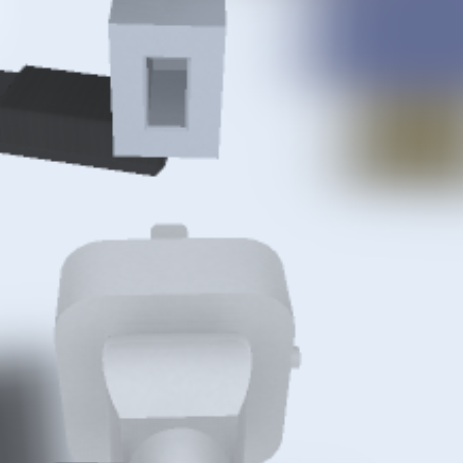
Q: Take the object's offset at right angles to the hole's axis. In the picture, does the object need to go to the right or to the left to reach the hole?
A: It needs to go to the left.

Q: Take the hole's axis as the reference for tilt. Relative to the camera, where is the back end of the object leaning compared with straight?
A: Toward the camera

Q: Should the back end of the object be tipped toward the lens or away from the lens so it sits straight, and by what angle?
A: Away from the lens, 4°

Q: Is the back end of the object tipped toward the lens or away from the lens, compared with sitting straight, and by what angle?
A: Toward the lens, 4°

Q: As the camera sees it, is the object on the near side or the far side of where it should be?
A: the far side

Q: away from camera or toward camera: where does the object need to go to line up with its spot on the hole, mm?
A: toward camera, 10 mm

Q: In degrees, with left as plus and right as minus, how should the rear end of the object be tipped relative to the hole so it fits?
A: +3°

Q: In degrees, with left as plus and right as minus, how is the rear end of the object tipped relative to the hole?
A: -3°

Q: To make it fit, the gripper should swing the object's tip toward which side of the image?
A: Right
